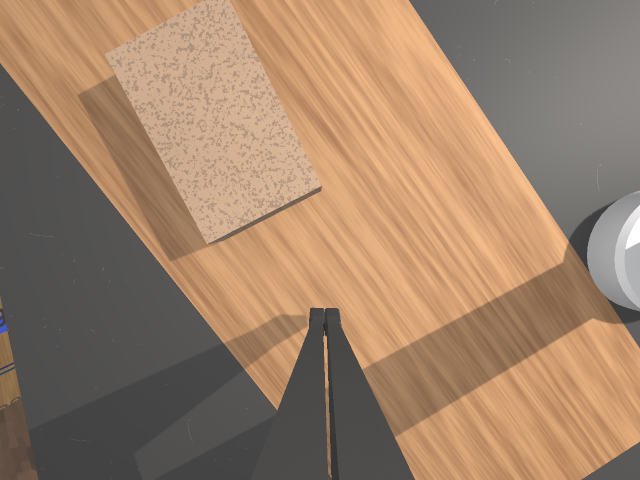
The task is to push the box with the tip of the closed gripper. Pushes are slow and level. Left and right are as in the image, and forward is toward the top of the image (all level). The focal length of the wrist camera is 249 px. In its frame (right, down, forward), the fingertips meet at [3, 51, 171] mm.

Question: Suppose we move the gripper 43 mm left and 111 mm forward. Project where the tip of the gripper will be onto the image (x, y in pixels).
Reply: [257, 147]

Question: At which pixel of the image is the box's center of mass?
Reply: [223, 129]

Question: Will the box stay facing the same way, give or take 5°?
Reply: No.
